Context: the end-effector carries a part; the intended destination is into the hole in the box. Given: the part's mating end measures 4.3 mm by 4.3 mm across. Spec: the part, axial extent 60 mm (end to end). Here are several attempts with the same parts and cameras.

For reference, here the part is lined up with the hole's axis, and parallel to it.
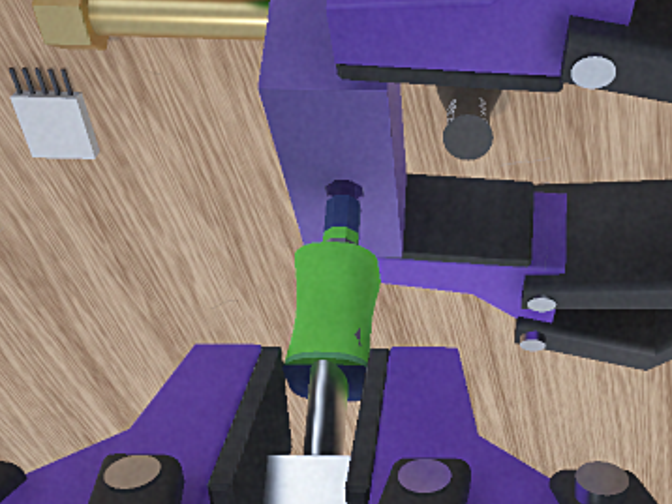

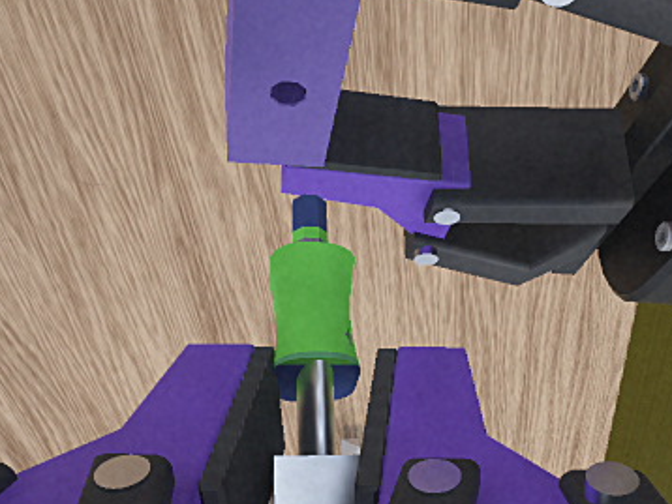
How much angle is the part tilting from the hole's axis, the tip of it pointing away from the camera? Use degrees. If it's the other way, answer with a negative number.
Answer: +2.9

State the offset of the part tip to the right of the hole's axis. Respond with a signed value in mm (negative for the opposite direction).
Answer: +1.7

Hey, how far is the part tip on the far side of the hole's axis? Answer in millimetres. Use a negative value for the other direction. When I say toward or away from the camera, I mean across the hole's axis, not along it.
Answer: +1.8

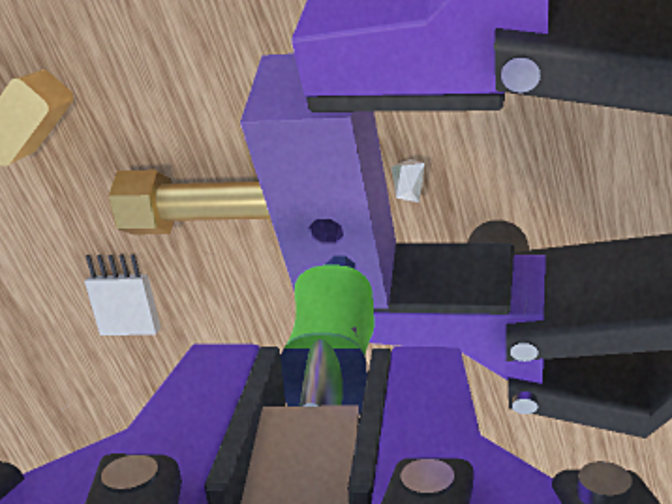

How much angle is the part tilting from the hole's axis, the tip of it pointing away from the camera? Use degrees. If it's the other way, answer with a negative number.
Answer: +12.7

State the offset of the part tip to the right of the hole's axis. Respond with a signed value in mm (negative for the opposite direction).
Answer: +2.9

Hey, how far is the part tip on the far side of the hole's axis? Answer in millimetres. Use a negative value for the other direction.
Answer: +1.6

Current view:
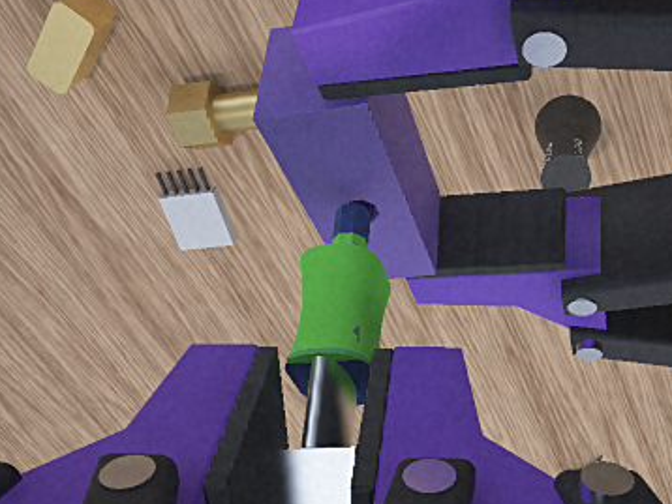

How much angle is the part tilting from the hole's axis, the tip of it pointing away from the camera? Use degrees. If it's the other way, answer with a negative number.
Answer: 0.0

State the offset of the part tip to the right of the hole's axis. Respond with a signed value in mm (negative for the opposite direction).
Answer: -1.0

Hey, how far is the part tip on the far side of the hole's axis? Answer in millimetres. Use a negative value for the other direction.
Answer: -3.0

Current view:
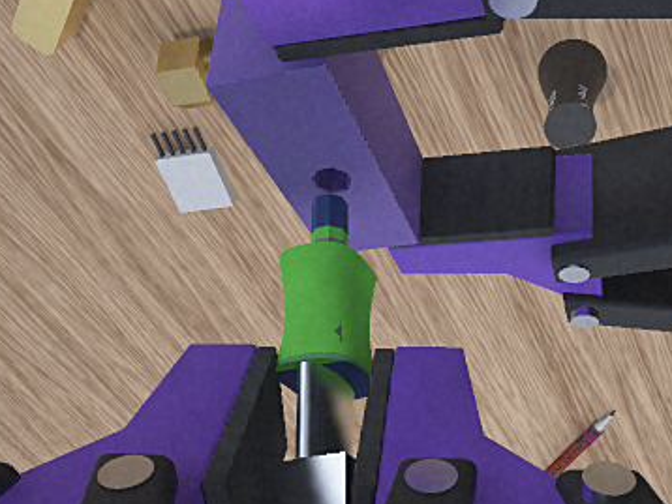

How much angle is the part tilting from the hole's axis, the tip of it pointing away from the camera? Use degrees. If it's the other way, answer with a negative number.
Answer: -0.8

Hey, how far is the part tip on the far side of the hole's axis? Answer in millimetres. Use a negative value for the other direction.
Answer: +2.2

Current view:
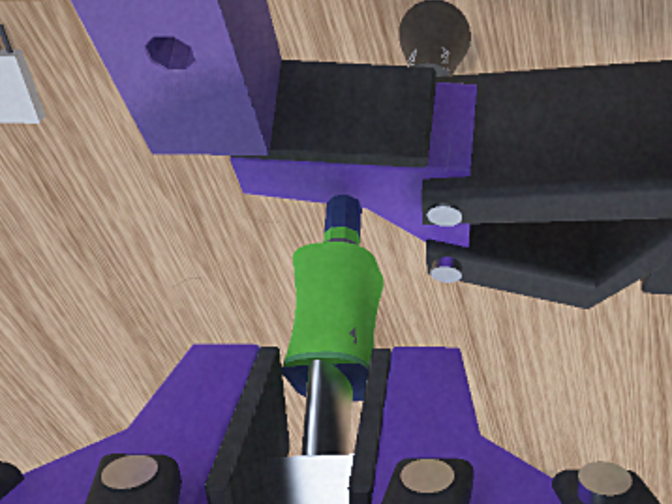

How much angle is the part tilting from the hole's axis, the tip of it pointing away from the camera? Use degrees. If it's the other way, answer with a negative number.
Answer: +0.1

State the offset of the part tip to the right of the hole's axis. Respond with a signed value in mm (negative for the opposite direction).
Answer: +21.6

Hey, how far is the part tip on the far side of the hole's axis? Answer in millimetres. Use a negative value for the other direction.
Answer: +19.6

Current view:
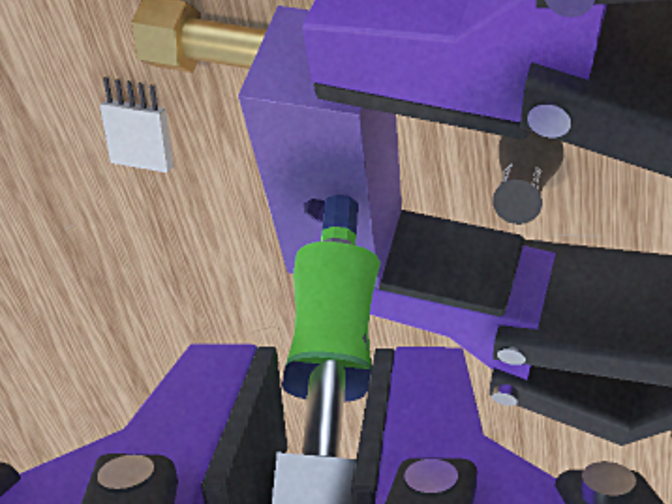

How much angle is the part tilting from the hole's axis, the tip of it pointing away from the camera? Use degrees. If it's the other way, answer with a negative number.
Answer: -1.2

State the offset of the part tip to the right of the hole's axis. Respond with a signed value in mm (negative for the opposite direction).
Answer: +2.1

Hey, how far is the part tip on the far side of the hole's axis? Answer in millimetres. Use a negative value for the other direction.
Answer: -3.9

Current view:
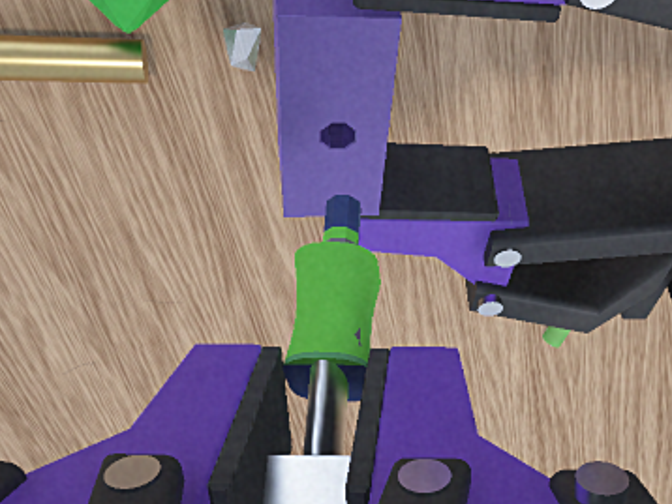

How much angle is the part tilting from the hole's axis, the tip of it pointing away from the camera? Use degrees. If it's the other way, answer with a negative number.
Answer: -5.4

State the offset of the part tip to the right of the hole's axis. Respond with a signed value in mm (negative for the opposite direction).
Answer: -0.3

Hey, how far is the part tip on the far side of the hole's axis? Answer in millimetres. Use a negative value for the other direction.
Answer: +1.5
